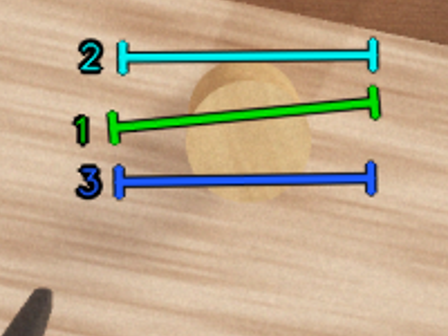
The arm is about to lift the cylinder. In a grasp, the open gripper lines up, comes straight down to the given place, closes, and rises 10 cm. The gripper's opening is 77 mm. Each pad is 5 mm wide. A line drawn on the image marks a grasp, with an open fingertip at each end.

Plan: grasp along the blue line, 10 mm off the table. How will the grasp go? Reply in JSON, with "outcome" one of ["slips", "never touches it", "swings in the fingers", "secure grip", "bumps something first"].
{"outcome": "slips"}
